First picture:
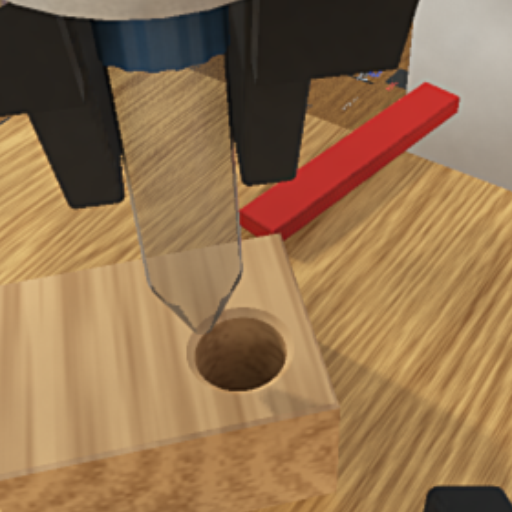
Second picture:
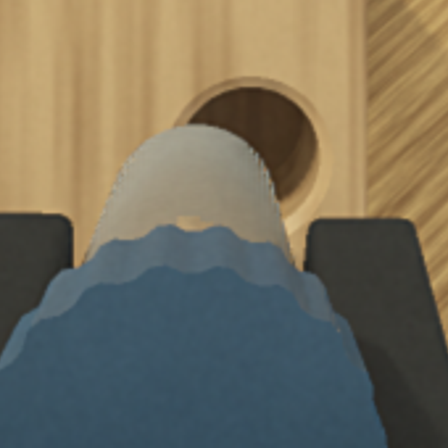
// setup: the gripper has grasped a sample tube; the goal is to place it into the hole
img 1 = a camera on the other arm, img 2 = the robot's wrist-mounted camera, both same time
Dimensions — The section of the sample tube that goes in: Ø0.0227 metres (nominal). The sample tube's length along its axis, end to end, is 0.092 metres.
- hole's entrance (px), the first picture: (240, 348)
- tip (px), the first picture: (202, 325)
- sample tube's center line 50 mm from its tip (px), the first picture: (181, 171)
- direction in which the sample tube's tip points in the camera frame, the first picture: [0.04, 0.70, 0.71]
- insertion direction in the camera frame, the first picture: [0.05, 0.70, 0.71]
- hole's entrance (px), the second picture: (249, 160)
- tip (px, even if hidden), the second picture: (194, 175)
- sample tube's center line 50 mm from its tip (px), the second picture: (189, 276)
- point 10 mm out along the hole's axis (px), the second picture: (251, 173)
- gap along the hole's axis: 11.7 mm
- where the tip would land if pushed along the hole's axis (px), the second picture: (196, 160)
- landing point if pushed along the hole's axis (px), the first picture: (206, 354)
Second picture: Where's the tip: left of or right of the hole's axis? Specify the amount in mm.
left, 8.9 mm
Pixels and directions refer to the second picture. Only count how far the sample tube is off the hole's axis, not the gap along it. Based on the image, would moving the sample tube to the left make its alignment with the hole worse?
Yes
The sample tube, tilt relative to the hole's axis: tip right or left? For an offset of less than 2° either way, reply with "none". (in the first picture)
none
